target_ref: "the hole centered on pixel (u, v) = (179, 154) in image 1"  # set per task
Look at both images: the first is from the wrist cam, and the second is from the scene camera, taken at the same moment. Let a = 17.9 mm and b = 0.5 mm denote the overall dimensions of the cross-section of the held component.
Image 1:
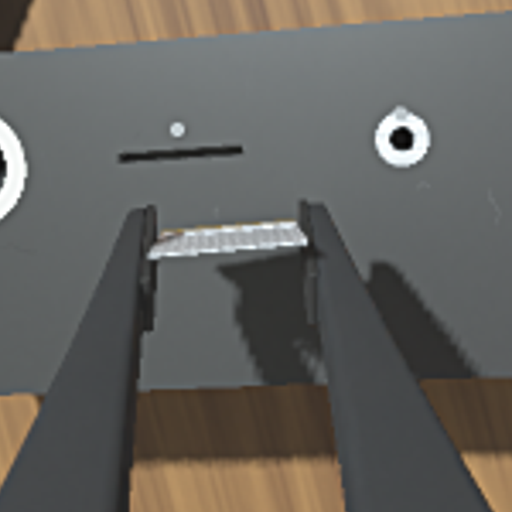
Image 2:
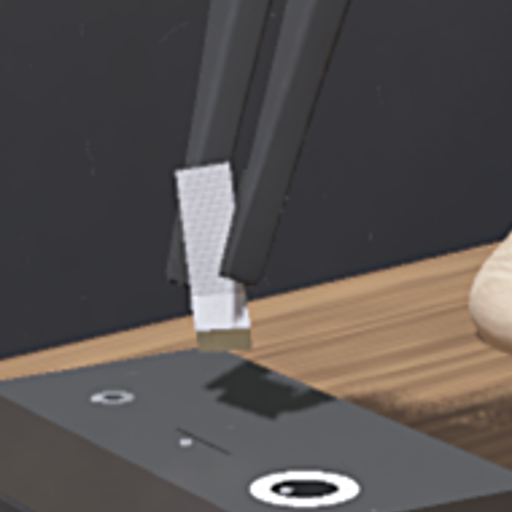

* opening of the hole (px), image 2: (204, 440)
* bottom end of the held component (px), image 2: (225, 350)
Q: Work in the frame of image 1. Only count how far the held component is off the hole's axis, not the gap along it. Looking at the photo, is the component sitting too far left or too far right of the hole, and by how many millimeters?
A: Too far right, 10 mm
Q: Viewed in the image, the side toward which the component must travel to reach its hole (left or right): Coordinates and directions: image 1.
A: Left
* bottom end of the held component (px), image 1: (228, 227)
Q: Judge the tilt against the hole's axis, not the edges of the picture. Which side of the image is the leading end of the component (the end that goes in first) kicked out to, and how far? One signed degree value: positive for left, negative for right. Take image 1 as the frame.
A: 14°
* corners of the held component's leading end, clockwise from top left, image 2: (199, 352), (201, 351), (251, 349), (249, 349)
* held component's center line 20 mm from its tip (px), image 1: (228, 239)
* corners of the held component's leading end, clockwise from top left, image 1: (163, 230), (291, 219), (292, 223), (163, 234)
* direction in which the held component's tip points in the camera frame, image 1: [-0.07, -0.04, 1.00]
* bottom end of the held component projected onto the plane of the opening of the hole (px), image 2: (225, 418)
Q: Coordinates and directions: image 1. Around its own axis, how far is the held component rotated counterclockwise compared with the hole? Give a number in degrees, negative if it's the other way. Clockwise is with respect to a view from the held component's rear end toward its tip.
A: 1
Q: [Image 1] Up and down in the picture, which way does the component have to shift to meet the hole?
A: Up
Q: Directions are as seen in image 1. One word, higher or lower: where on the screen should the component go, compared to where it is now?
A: higher
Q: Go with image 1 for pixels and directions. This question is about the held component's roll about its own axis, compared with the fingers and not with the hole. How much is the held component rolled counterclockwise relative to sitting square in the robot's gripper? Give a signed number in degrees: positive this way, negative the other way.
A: 3
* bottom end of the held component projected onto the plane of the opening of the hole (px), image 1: (249, 220)
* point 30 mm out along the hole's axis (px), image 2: (202, 274)
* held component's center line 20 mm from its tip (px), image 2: (211, 239)
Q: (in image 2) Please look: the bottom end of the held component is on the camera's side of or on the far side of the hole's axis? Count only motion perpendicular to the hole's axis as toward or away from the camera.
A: far side
